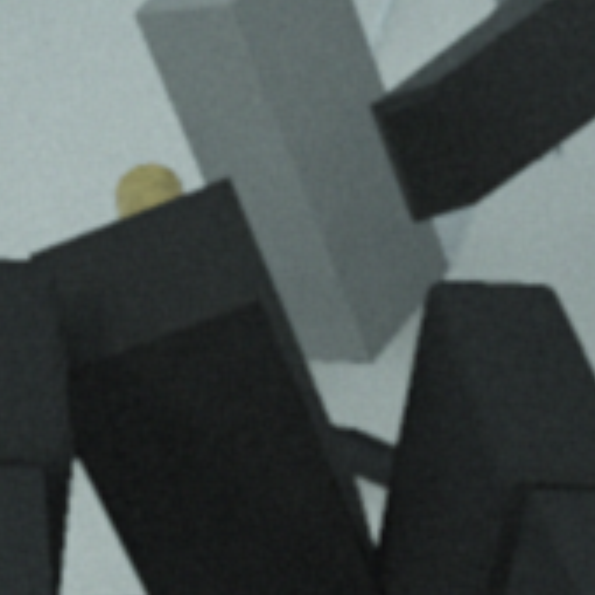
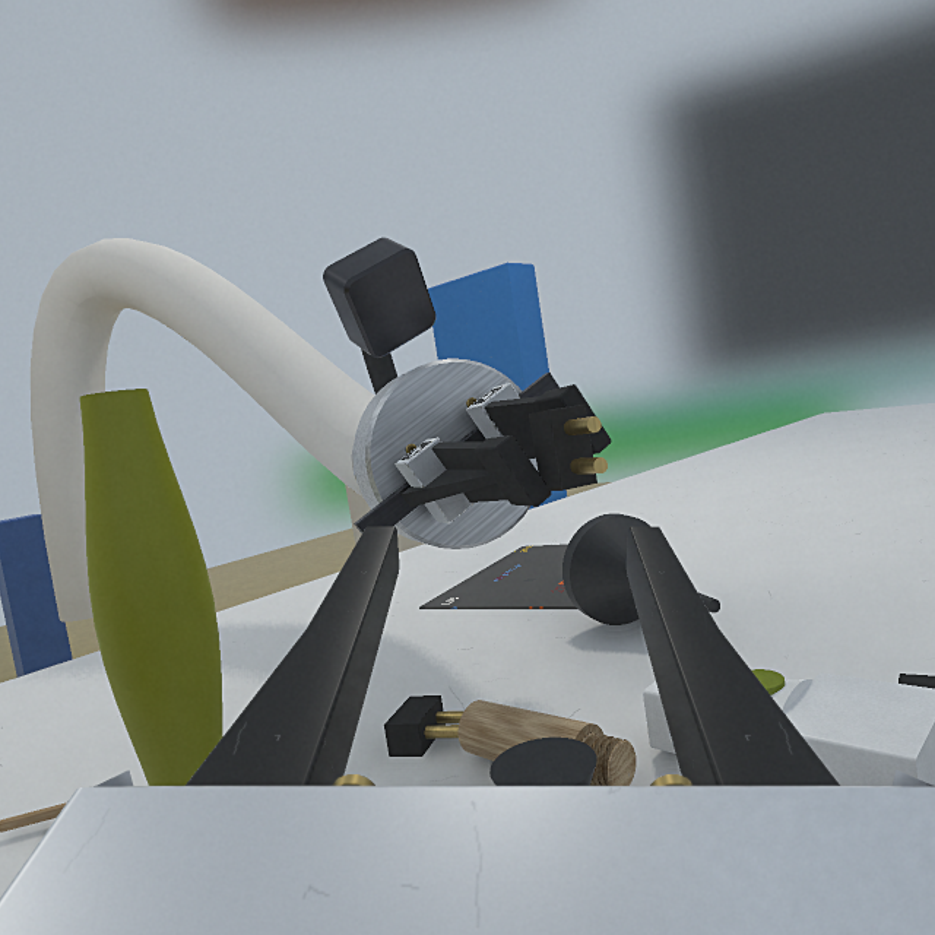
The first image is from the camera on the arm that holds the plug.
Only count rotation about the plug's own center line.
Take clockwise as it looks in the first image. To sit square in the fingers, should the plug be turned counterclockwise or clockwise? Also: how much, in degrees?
27.0° clockwise
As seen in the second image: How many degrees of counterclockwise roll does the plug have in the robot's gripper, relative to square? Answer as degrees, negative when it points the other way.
-27.0
